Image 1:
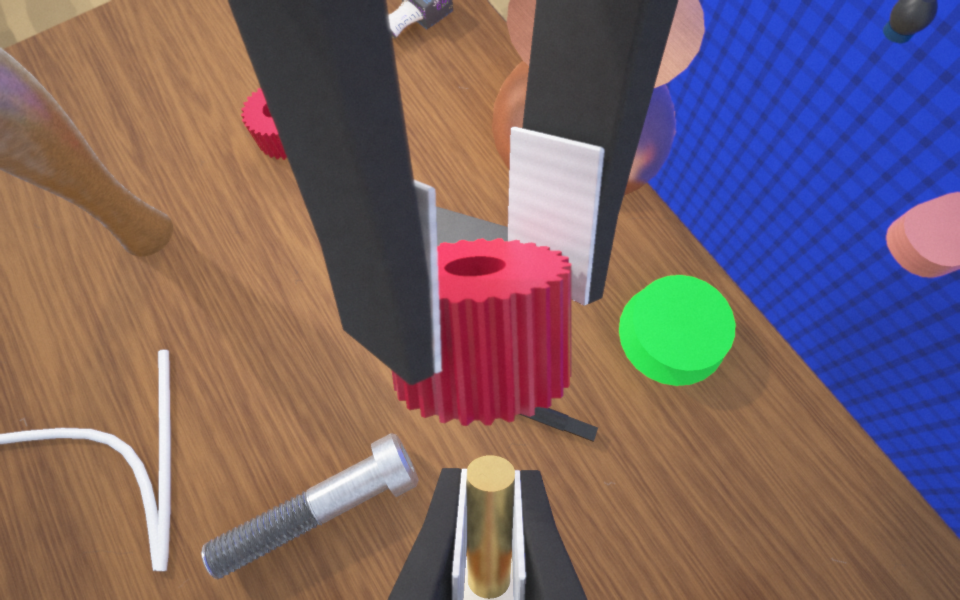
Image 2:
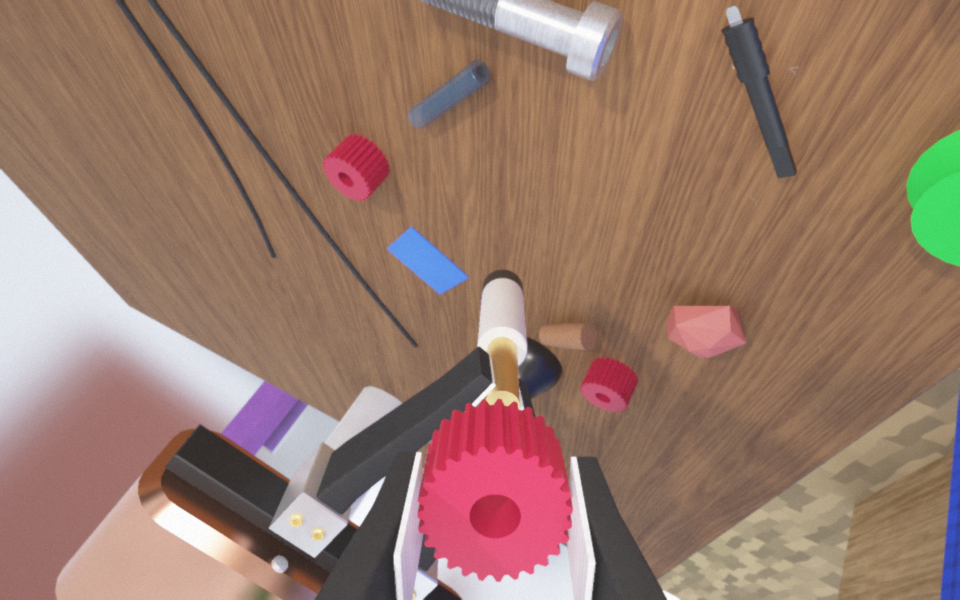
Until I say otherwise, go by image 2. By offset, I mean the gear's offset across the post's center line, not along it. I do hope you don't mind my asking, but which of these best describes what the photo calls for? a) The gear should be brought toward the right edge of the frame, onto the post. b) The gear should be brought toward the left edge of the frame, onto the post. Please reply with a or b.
a
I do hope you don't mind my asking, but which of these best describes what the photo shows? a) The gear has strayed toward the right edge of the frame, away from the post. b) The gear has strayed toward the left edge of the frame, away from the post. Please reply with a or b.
b
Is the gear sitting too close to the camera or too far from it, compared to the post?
Too close
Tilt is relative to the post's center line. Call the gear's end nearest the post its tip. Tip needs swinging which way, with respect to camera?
Toward the camera.
